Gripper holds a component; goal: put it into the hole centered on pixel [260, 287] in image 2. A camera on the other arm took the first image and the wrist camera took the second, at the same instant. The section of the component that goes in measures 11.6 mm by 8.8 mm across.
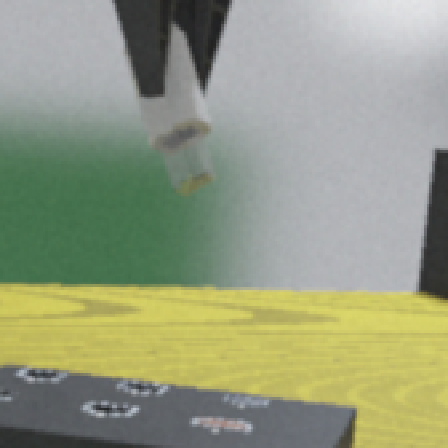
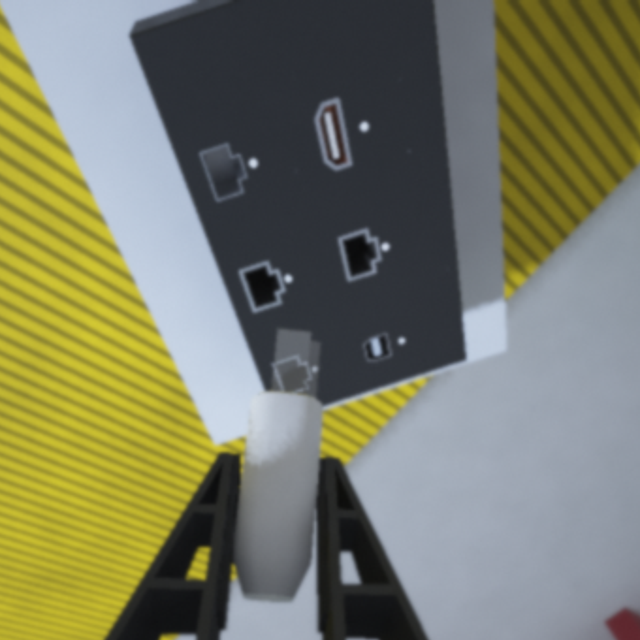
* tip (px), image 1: (195, 185)
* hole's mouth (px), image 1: (142, 387)
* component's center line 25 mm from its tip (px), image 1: (172, 106)
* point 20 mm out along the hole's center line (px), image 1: (145, 323)
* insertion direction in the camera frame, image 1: [-0.08, 0.94, 0.32]
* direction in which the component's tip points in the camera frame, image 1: [0.28, 0.95, -0.13]
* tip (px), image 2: (293, 344)
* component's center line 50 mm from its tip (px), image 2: (268, 590)
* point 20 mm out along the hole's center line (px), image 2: (269, 317)
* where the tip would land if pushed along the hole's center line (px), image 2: (257, 237)
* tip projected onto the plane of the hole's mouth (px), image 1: (183, 395)

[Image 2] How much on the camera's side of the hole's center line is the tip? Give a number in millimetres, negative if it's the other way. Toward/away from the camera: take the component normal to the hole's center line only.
+14.6

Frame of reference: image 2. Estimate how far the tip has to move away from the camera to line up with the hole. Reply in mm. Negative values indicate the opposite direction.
+14.6

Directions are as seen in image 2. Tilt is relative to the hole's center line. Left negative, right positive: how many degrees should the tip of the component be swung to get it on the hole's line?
-20°

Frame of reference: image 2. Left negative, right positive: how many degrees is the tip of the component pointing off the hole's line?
20°

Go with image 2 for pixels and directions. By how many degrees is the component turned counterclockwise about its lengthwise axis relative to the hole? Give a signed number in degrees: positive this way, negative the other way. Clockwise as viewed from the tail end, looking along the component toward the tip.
-18

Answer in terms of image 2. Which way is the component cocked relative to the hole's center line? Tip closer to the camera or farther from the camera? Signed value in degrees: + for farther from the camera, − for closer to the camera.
-27

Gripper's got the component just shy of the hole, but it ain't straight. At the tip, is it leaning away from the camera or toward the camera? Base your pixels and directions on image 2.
Toward

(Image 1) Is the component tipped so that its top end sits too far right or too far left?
left
